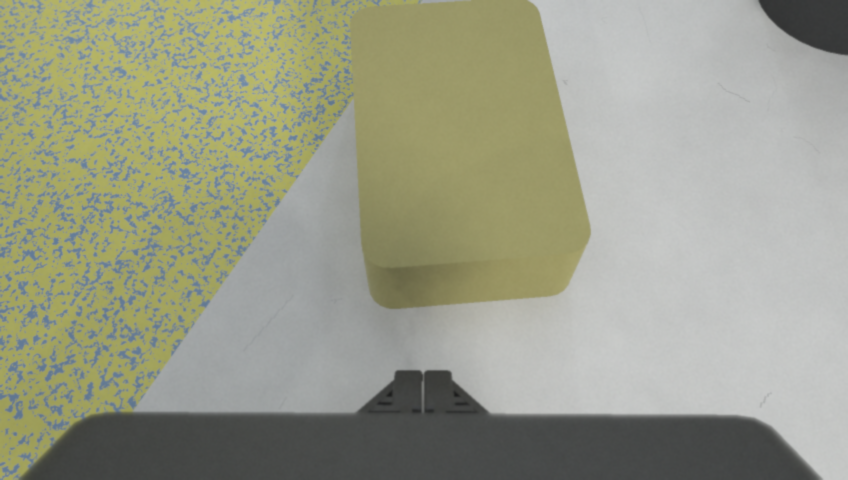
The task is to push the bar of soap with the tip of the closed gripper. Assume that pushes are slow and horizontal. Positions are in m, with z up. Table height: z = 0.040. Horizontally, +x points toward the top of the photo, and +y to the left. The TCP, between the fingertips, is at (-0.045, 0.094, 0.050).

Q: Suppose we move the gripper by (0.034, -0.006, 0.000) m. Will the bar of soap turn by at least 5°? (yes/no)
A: no

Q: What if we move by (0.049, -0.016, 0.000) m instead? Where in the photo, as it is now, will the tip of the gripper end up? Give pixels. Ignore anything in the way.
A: (482, 200)

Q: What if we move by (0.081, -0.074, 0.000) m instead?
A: (686, 104)
